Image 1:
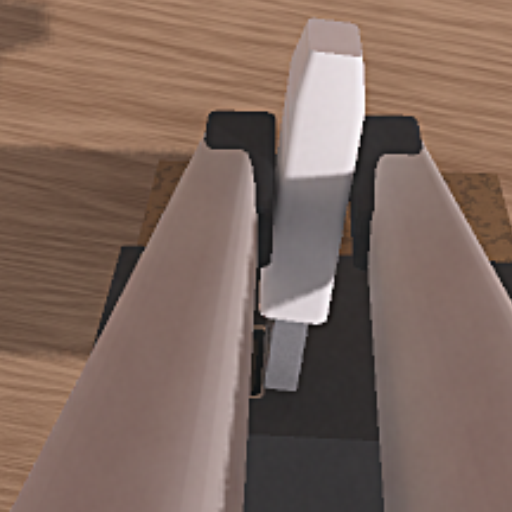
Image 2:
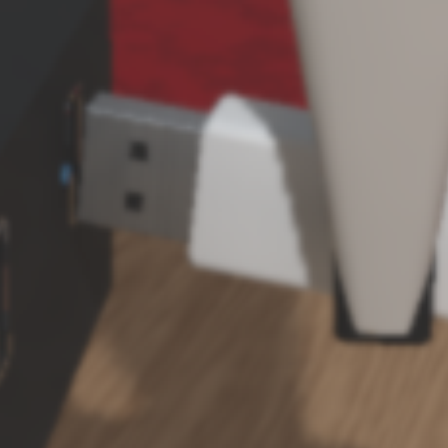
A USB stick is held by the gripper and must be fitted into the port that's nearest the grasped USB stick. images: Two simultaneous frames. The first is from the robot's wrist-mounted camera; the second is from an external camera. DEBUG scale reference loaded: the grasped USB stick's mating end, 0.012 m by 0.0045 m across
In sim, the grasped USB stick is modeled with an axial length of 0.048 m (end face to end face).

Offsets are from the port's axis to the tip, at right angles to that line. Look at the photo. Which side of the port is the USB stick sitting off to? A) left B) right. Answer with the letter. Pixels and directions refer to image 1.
B

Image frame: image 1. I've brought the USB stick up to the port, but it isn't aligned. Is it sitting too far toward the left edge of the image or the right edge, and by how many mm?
The right edge, 5 mm

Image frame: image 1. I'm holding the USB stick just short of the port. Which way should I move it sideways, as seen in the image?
Left.

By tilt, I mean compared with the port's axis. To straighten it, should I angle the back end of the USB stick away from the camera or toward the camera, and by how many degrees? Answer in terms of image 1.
Toward the camera, 5 degrees

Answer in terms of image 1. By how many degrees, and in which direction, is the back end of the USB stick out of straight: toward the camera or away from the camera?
5°, away from the camera

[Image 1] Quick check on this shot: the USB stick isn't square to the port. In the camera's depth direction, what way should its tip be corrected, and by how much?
Away from the camera, 5°

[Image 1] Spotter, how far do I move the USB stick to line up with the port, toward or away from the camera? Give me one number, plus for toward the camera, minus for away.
-2 mm

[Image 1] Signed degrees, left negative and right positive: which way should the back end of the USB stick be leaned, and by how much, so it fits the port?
-7°

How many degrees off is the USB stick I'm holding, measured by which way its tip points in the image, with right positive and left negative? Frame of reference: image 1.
-7°

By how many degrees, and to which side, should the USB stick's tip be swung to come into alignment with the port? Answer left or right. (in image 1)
7 degrees, right
